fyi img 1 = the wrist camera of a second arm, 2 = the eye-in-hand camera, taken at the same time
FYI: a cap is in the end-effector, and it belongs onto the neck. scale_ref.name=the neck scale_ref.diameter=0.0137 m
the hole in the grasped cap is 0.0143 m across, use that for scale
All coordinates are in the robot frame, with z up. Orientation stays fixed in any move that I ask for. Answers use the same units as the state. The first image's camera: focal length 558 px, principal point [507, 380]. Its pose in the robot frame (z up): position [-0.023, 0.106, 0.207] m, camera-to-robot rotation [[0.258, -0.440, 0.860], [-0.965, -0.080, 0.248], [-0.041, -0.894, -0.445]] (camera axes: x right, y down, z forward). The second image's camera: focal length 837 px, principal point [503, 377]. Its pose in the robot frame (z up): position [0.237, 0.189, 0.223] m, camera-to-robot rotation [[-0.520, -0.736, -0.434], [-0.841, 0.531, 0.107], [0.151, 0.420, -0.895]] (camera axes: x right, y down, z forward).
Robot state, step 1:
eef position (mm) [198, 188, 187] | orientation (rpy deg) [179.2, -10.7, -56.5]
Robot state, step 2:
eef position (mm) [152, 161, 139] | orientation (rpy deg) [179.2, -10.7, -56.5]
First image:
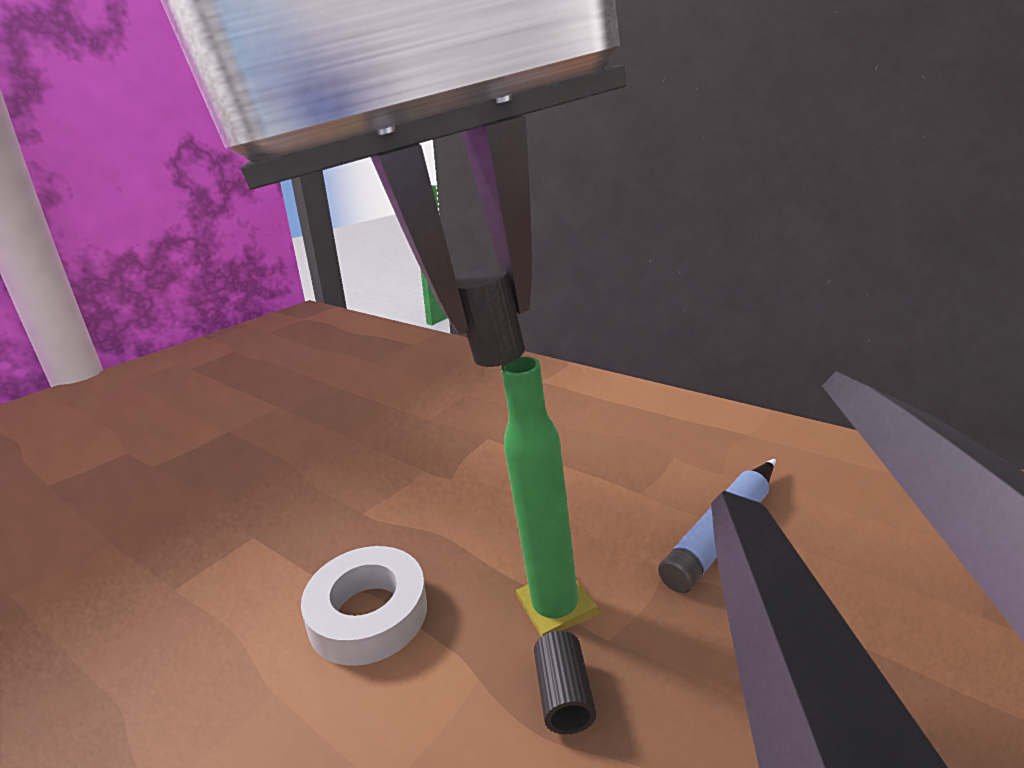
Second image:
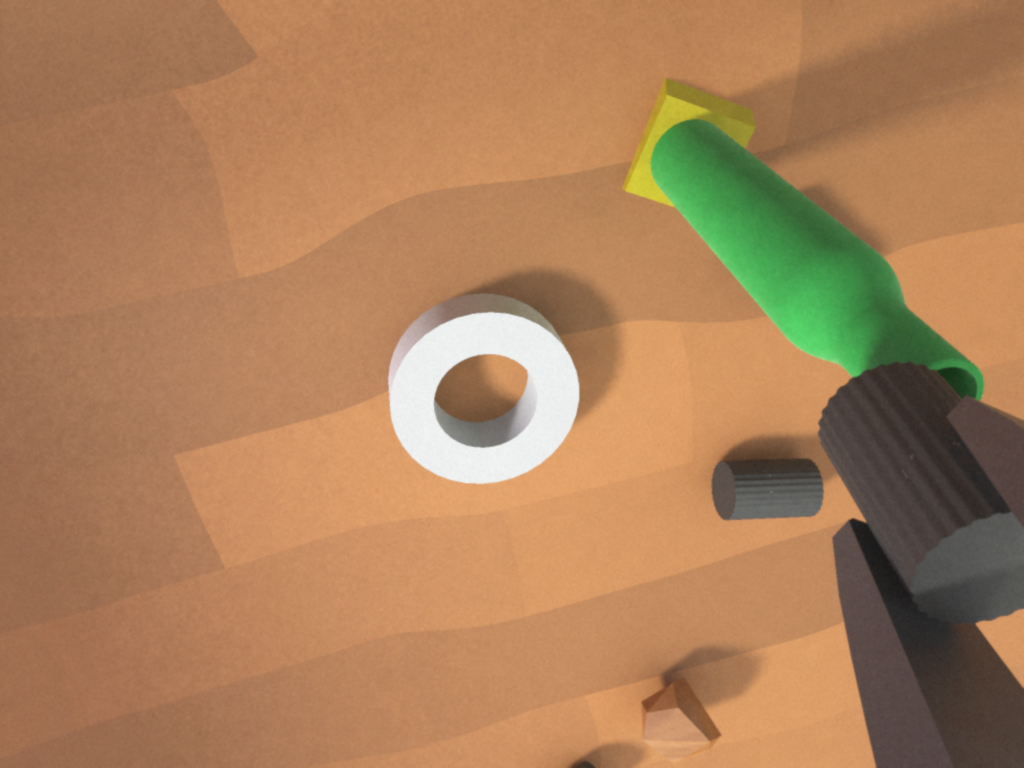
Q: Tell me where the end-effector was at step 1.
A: [198, 188, 187]
